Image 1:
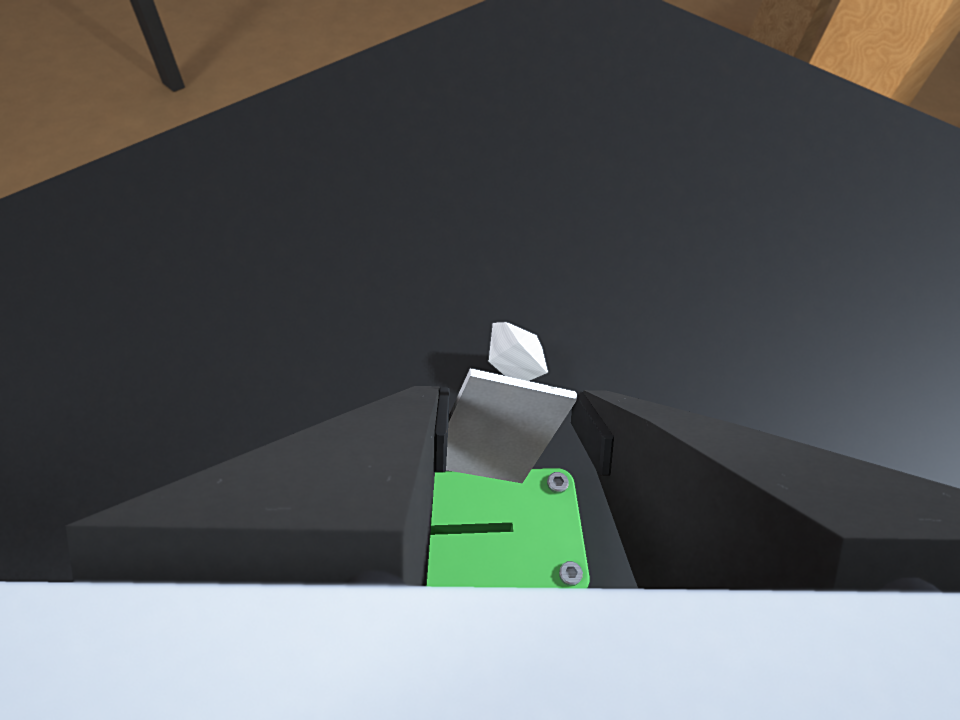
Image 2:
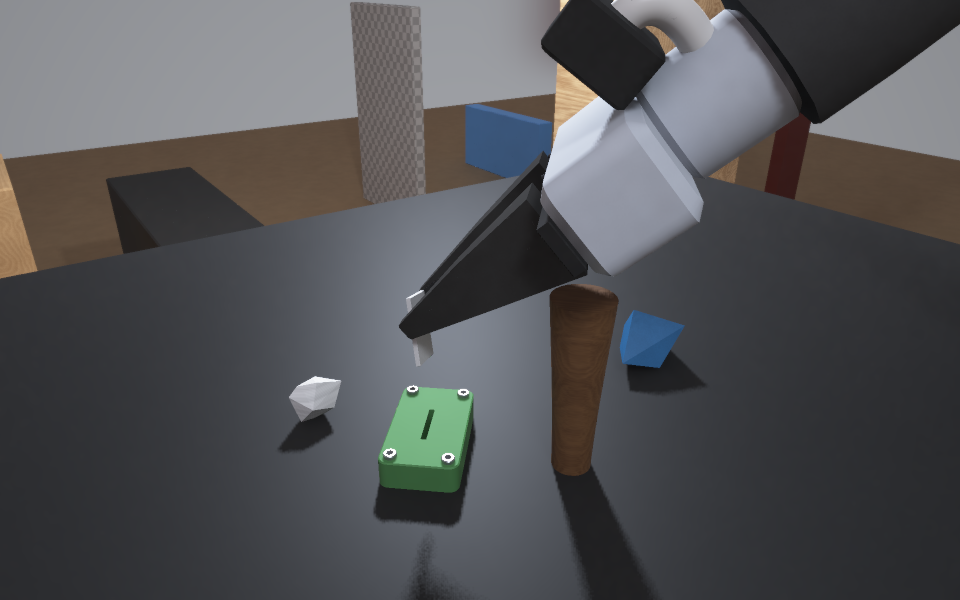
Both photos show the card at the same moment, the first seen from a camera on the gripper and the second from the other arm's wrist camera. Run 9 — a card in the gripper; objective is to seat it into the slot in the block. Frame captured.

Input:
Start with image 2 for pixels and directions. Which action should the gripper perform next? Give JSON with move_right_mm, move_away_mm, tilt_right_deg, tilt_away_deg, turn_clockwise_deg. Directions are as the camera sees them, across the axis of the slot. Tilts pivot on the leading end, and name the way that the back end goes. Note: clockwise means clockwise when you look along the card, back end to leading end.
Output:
{"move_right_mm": 0.3, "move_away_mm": 0.2, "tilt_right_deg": 7, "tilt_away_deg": -19, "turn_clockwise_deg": -3}
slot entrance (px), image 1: (471, 528)
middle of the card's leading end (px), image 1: (475, 472)
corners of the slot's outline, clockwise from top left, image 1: (428, 525), (512, 522), (513, 531), (428, 534)
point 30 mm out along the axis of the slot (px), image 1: (475, 485)
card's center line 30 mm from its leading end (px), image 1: (521, 389)
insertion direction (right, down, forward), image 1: [-0.05, 0.59, 0.81]
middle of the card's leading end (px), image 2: (425, 360)
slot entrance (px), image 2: (427, 424)
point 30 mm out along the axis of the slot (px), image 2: (426, 372)
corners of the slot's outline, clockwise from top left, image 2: (429, 409), (434, 409), (426, 439), (420, 439)
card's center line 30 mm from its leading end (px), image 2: (415, 298)
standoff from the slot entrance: 37.3 mm
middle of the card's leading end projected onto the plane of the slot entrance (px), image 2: (427, 424)
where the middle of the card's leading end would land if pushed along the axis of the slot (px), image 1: (470, 527)

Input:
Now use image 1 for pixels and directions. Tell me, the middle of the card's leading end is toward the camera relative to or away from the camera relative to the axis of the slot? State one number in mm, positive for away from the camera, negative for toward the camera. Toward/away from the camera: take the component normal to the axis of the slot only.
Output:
0.2
